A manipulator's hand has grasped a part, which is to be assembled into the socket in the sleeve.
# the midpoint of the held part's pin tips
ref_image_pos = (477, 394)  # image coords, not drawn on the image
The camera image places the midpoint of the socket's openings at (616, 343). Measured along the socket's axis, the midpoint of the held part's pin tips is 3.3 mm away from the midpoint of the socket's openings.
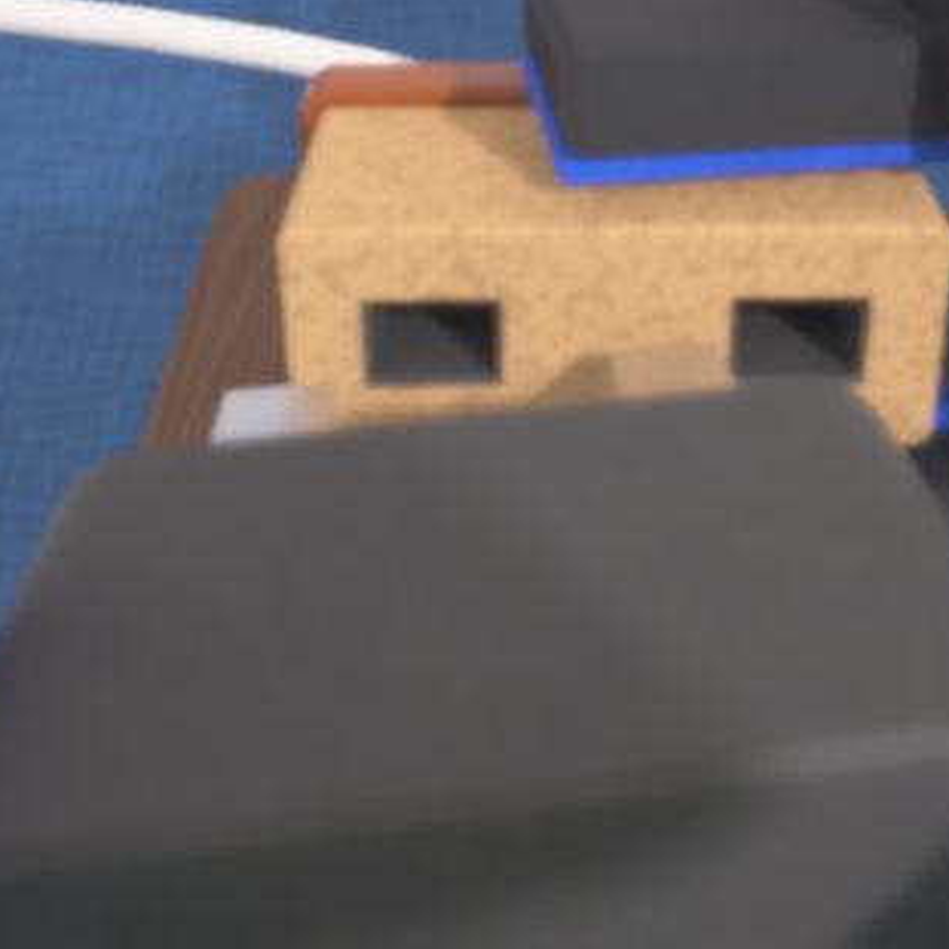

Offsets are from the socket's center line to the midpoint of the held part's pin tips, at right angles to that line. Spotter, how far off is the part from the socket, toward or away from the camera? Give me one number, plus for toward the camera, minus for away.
-1.5 mm
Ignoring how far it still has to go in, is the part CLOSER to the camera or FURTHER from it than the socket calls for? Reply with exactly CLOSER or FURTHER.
FURTHER
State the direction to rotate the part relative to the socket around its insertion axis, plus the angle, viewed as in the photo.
clockwise, 4°
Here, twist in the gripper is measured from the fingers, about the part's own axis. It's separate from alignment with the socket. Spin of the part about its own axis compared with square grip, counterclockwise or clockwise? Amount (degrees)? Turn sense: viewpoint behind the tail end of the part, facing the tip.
Counterclockwise, 7°
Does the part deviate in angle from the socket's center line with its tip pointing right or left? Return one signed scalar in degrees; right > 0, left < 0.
-4
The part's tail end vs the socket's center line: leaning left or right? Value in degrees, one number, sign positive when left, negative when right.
-4
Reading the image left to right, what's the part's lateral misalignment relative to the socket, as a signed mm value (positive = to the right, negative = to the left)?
-8.2 mm
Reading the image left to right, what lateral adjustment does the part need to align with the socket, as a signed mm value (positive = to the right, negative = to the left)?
+8.2 mm
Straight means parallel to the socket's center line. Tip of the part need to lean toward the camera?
Yes
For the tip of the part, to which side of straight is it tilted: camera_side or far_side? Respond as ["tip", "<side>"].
["tip", "far_side"]
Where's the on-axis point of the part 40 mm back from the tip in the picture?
(511, 879)
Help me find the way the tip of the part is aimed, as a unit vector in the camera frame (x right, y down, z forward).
[-0.11, -0.28, 0.96]
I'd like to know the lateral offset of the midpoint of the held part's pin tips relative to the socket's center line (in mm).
8.4 mm
